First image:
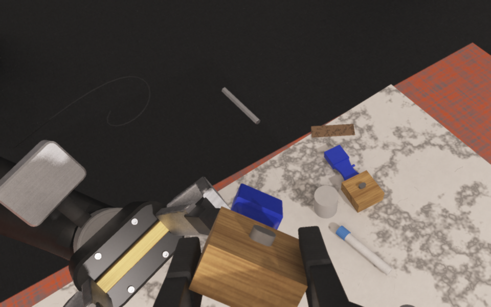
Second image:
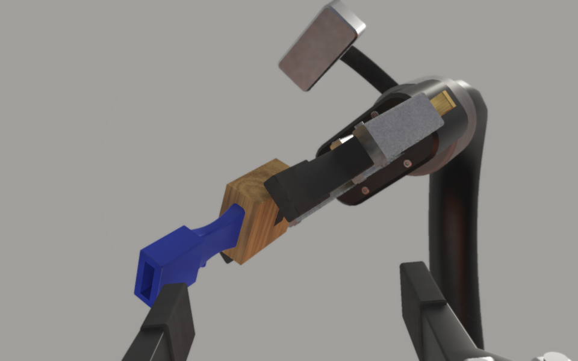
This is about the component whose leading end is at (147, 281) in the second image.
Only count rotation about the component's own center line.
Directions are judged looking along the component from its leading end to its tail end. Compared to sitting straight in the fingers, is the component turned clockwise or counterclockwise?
counterclockwise

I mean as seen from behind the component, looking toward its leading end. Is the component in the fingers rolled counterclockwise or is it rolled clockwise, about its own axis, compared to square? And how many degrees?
clockwise, 29 degrees

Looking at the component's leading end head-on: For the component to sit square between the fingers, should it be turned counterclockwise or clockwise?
clockwise

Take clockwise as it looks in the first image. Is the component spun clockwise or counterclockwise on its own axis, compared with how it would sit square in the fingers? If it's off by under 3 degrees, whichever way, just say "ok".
clockwise
